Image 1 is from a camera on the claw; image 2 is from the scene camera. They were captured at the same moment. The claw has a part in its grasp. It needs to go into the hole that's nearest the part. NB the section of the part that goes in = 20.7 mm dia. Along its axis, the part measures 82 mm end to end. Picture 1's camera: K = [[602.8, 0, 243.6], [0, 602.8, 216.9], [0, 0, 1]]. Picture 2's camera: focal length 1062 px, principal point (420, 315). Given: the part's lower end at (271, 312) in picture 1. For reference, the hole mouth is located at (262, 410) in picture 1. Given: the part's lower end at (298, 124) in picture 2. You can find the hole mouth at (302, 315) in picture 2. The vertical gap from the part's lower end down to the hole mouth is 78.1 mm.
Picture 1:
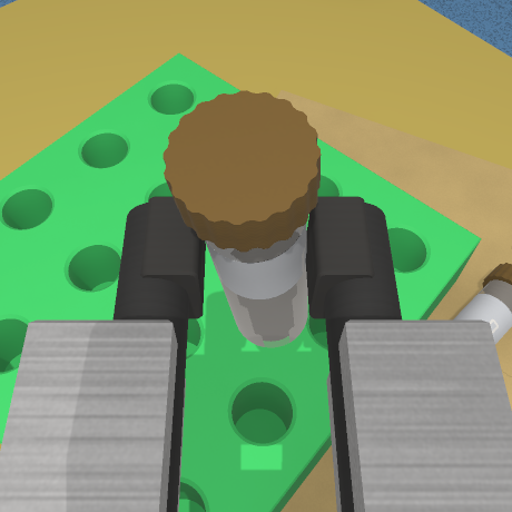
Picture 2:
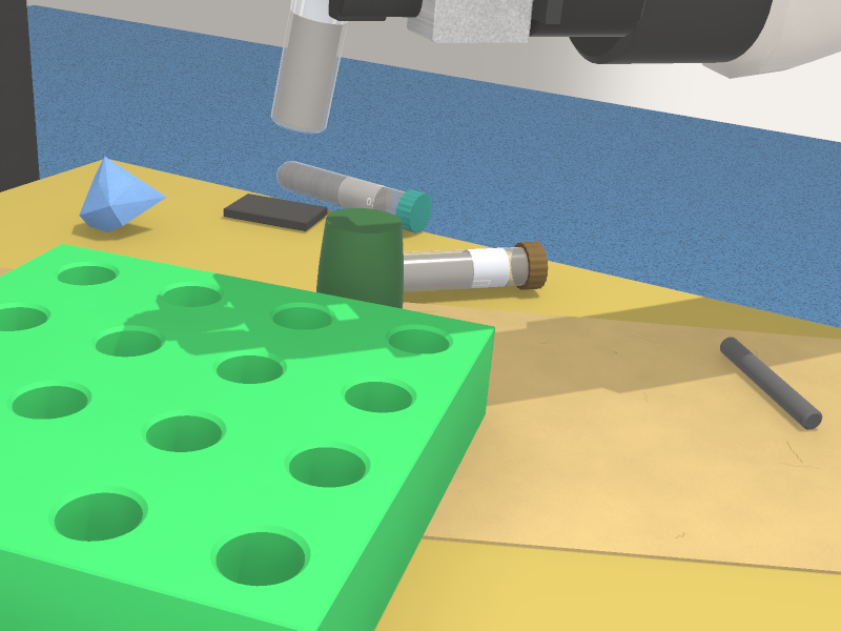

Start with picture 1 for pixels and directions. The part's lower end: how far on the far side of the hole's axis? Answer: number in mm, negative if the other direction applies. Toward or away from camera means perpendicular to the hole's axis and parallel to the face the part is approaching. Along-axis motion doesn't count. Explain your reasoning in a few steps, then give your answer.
Picture 1: leading end at (271, 312), hole at (262, 410)
Picture 2: leading end at (298, 124), hole at (302, 315)
Let g be the gap along the axis, d the offset away from picture 1's camera, and s the offset to the right in picture 1
s ≈ 0.3 mm
In picture 1 it looks 26.6 mm out along the axis: 0.29 g + 0.96 d = 26.6
In picture 2 it looks 70.8 mm out along the axis: 0.91 g - 0.1 d + 0.4 s = 70.8
Solving: g = 78.1 mm, d = 4.1 mm
Answer: 4.1

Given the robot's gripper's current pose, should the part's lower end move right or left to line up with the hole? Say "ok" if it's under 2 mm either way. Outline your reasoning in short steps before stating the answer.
Leading end at (271, 312), hole at (262, 410)
Gap along the axis ≈ 78.1 mm
Pushed straight in, it lands at (263, 400)
Its miss has a component of 0.7 px right
Scale that way ≈ 2.58 px/mm
Offset = 0.7 / 2.58 = 0.3 mm
Answer: ok

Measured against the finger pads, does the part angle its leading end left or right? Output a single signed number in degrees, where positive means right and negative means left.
6

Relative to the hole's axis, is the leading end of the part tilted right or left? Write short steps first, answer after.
Leading end at (271, 312)
50 mm back along its center line: (256, 237)
If it were straight, that would be at (279, 210)
The difference has a component of 20.5 px left
At about 4.71 px/mm, that's 20.5 / 4.71 = 4.4 mm
Its tail end leans asin(4.4 / 50) = 5° that way, so its leading end points right
Answer: Right

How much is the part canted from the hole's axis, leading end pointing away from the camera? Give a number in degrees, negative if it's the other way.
8

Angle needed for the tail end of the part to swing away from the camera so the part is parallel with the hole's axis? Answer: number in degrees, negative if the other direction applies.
8
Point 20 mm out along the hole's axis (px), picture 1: (263, 393)
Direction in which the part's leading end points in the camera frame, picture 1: [0.10, 0.46, 0.88]
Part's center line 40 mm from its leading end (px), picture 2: (318, 16)
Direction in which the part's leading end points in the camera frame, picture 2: [-0.23, 0.87, 0.43]
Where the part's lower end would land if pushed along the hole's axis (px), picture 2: (292, 316)

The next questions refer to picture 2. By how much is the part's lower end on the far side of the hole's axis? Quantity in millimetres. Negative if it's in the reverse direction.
-0.7

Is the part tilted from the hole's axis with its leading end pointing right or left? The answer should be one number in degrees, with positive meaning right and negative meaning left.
-9
